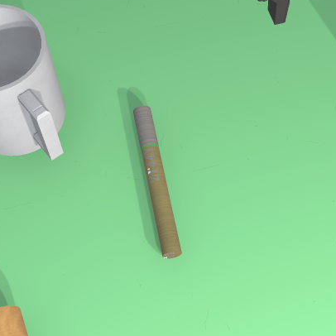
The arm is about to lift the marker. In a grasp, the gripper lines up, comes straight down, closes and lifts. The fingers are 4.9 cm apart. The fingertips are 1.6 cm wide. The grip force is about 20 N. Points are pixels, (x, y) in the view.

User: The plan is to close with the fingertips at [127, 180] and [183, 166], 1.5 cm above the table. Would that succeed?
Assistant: No.
